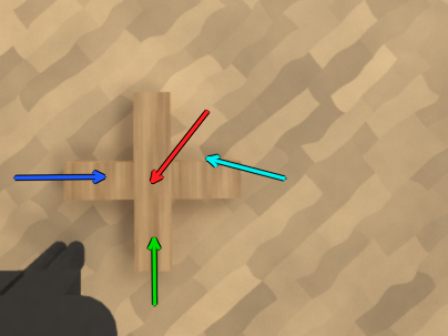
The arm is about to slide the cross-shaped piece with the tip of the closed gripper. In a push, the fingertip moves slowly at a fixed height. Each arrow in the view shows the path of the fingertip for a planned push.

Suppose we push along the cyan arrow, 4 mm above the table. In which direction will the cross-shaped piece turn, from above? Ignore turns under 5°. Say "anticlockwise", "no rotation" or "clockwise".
anticlockwise
